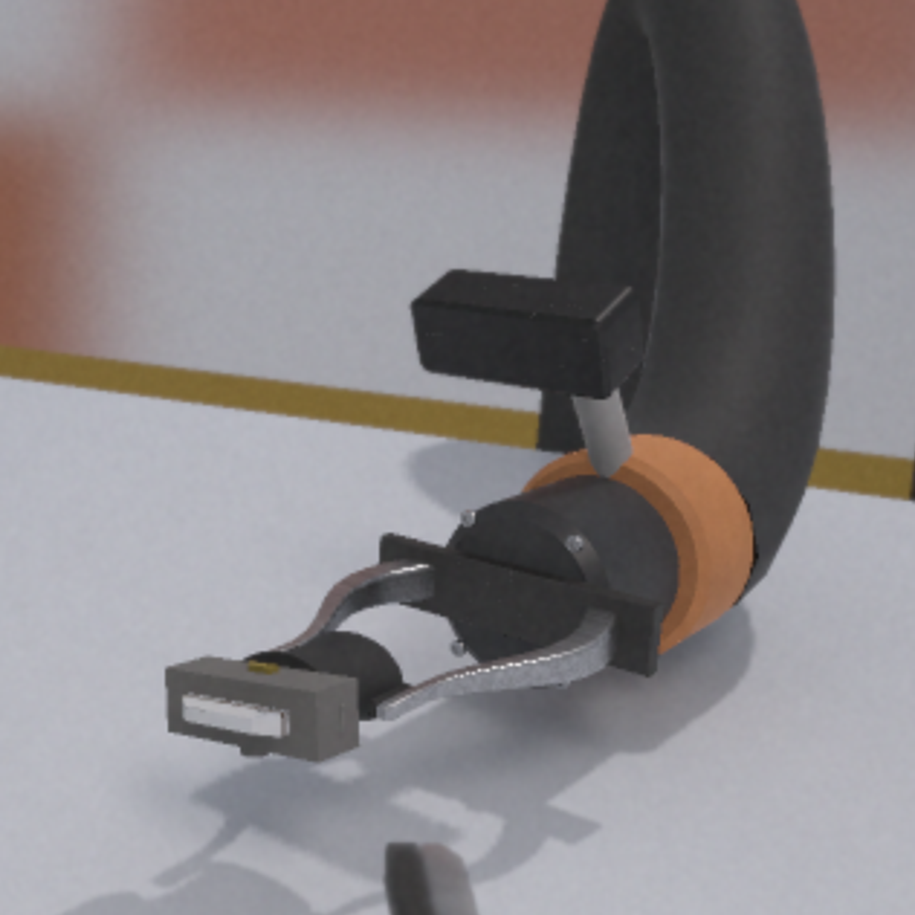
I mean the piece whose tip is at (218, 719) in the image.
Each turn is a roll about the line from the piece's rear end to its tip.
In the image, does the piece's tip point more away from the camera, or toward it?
Toward
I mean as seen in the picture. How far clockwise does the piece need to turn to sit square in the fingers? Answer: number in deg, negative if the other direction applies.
10
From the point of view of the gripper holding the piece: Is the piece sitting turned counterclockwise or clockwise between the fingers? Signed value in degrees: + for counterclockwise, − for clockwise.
-10
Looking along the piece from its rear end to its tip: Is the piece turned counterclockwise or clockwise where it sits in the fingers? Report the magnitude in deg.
10° clockwise
